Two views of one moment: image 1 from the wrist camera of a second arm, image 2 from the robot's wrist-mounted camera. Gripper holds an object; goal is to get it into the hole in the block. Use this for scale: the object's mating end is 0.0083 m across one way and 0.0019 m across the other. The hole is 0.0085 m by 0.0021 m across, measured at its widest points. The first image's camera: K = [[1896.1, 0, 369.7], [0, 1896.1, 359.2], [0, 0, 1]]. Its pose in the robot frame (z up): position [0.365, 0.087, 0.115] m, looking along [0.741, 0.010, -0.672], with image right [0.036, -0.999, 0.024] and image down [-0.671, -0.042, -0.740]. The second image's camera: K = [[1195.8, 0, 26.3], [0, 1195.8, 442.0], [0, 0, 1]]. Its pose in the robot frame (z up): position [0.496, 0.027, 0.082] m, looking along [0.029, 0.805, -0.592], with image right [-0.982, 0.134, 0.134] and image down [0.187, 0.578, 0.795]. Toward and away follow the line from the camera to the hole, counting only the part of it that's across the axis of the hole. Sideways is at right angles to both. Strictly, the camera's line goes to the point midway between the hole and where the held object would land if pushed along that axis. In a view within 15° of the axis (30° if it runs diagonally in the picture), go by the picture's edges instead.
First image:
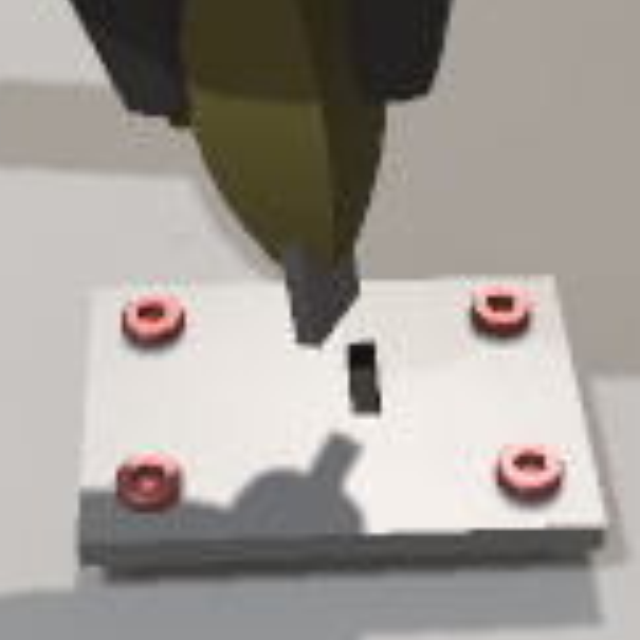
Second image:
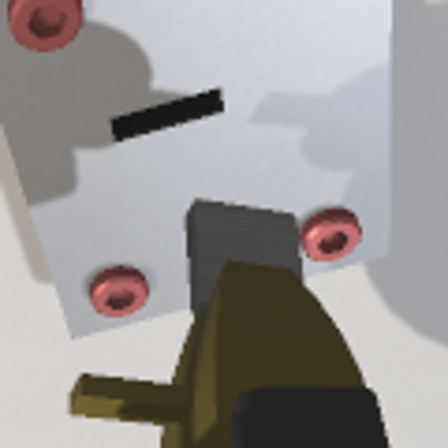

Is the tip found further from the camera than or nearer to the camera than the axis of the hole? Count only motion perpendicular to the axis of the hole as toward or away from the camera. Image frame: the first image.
Nearer
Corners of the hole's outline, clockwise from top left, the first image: (348, 344), (372, 343), (379, 412), (354, 413)
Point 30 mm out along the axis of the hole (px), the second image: (262, 410)
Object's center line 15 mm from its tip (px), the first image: (300, 152)
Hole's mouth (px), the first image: (363, 377)
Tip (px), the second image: (240, 212)
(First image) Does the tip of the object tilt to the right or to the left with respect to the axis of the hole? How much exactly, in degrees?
9.4° right
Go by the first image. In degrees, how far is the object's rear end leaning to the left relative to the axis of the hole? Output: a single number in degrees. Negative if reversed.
9.4
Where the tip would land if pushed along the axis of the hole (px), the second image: (212, 133)
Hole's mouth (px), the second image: (167, 115)
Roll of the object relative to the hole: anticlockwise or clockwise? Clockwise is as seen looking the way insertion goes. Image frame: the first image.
Clockwise
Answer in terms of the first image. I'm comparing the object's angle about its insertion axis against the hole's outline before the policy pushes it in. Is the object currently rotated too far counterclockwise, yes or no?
No.
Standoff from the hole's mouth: 9.4 mm
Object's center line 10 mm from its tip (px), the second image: (250, 325)
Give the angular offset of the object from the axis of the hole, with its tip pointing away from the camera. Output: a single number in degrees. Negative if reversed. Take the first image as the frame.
-9.4
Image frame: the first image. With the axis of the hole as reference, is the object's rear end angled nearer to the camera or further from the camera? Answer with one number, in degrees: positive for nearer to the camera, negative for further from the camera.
-9.4
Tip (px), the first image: (329, 320)
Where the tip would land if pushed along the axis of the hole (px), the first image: (328, 405)
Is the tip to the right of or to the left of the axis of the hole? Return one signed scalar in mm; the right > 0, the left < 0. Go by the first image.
-2.9
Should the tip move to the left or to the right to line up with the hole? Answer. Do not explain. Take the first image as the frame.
Right
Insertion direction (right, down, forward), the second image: [-0.13, -0.79, 0.59]
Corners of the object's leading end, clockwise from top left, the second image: (195, 198), (293, 213), (283, 226), (187, 212)
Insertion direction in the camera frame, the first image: [-0.02, 0.74, 0.67]
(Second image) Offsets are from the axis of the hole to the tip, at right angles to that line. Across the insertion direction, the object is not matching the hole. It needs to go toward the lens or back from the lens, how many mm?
Toward the lens, 3.5 mm.
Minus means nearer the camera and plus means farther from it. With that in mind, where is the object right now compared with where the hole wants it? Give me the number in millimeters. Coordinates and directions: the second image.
+3.5 mm
